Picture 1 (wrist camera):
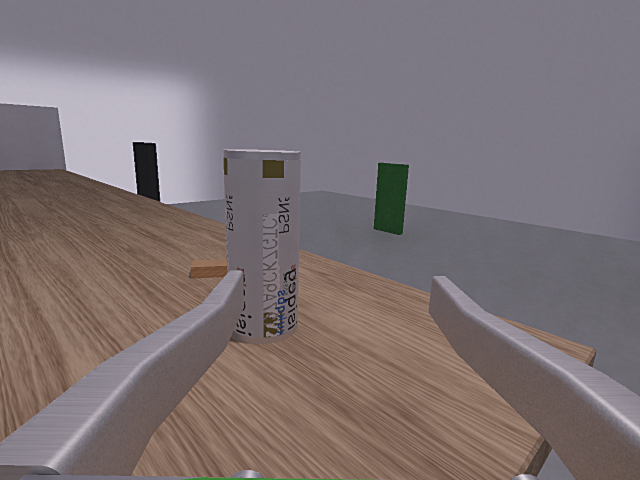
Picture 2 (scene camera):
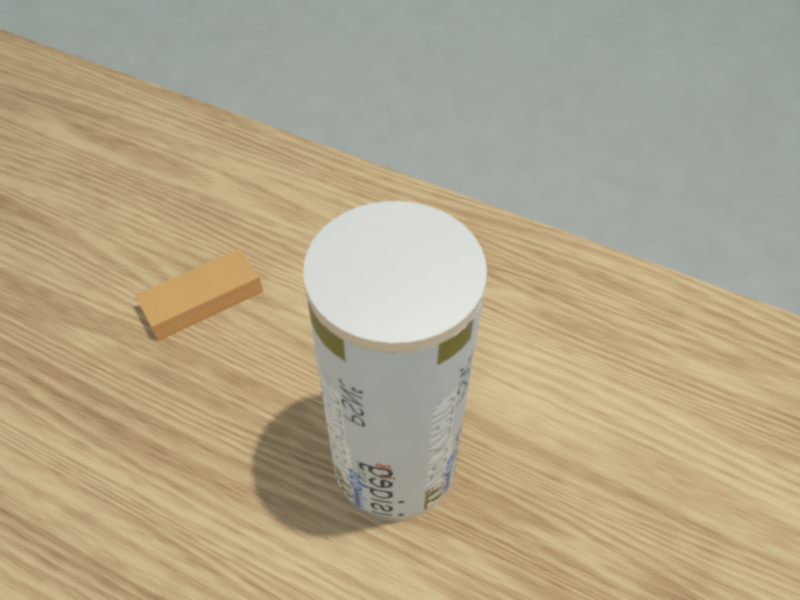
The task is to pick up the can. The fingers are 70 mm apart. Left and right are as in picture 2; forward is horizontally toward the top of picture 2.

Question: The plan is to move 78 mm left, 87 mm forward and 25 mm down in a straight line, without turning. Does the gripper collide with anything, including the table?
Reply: No
